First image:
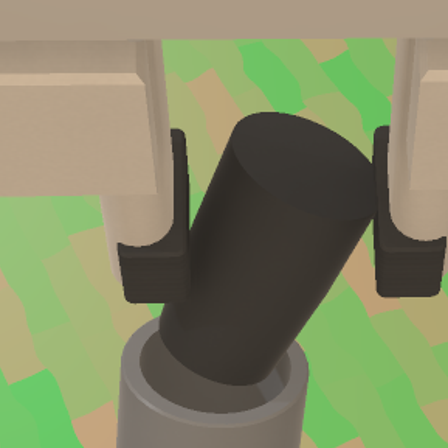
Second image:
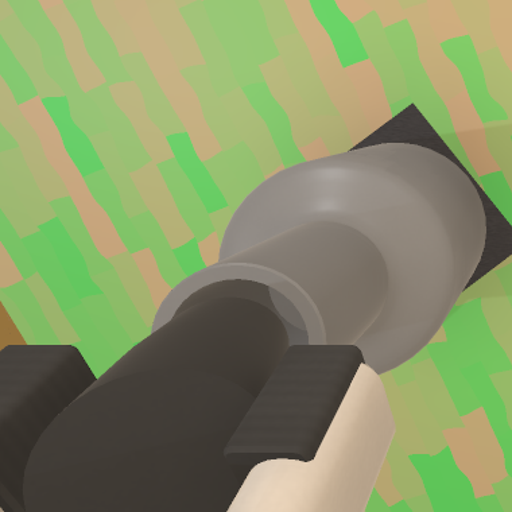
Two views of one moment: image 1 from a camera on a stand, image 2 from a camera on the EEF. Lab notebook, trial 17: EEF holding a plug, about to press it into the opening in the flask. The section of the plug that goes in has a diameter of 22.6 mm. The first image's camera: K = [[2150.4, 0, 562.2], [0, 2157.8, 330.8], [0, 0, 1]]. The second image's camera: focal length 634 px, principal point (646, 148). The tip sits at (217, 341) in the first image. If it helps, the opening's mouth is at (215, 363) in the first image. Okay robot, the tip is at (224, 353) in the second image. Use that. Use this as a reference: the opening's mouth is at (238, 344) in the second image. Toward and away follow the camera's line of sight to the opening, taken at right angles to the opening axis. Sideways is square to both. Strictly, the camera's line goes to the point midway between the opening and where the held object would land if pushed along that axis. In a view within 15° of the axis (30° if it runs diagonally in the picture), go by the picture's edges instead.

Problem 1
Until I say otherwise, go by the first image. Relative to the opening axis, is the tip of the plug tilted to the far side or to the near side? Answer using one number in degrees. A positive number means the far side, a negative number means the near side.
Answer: -0.8

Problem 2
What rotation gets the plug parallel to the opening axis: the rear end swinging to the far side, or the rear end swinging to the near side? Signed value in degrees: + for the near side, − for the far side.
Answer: 0.8

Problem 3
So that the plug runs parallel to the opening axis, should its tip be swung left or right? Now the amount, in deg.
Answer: Right, 17.5°

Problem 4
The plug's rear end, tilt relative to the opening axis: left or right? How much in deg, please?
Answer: Right, 17.5°

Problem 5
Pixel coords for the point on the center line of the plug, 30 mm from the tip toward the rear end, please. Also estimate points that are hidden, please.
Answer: (292, 195)

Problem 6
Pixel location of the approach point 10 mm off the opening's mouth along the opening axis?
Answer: (220, 313)

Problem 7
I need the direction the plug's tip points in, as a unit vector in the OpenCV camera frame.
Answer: [-0.46, 0.72, 0.53]

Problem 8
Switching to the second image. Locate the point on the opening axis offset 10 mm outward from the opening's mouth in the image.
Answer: (204, 369)

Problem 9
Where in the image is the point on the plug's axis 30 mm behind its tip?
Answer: (173, 444)

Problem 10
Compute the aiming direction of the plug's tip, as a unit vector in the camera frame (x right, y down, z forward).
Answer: [-0.40, -0.08, 0.91]

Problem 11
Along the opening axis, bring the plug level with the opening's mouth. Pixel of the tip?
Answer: (237, 343)

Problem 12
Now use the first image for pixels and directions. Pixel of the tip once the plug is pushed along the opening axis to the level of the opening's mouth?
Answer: (215, 362)
